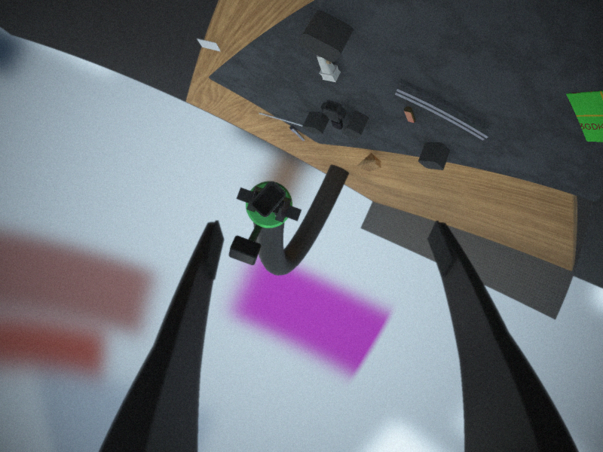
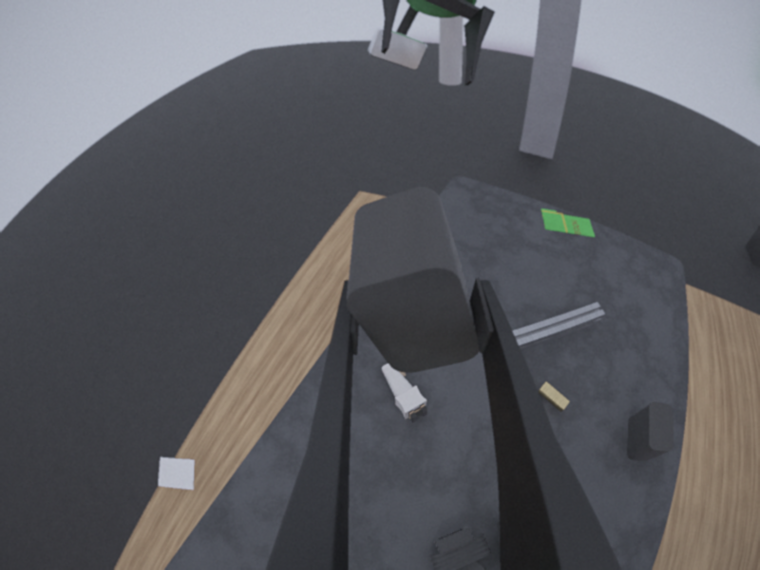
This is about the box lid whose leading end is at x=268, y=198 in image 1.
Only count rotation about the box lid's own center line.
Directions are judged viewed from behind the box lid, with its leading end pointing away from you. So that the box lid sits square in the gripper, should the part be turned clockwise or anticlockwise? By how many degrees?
22° clockwise
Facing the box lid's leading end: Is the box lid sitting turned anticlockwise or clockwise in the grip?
clockwise
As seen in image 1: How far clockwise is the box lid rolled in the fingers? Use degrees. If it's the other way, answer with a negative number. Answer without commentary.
22
